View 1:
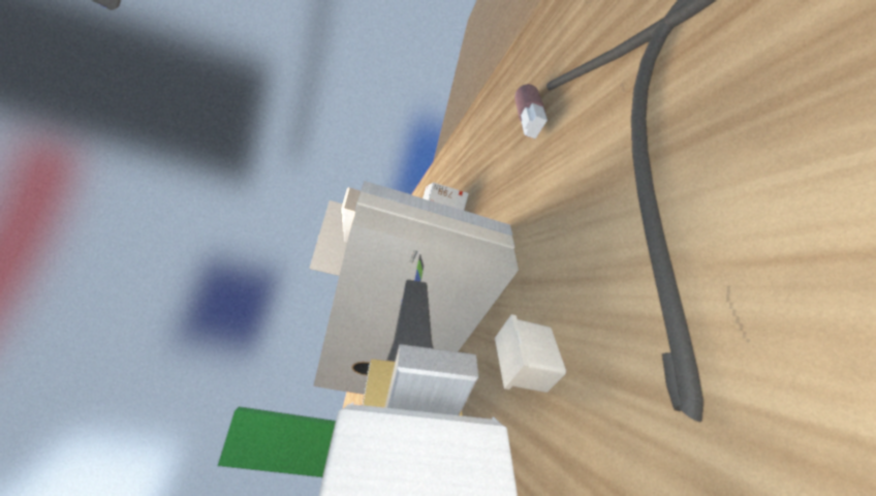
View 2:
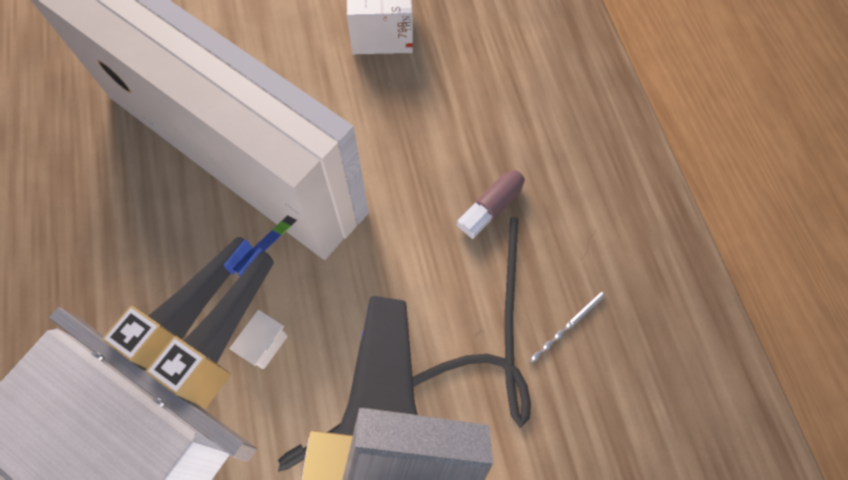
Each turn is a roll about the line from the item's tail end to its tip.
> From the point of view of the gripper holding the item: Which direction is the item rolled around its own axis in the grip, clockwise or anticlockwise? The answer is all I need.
anticlockwise
